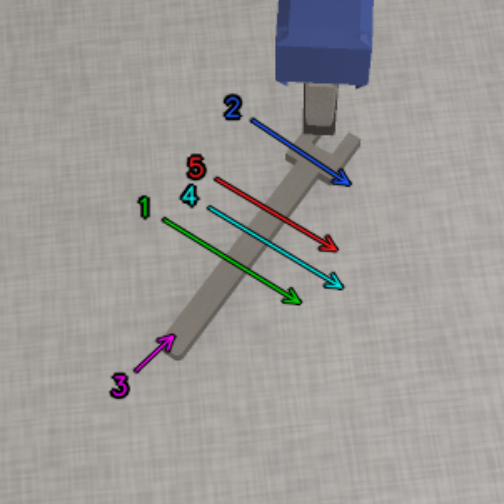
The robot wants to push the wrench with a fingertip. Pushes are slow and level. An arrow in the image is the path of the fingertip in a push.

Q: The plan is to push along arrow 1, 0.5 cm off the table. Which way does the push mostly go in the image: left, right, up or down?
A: right

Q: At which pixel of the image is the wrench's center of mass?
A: (265, 226)

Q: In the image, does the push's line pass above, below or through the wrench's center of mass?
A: Below it

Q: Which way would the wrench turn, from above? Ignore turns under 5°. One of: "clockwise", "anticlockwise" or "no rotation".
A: anticlockwise
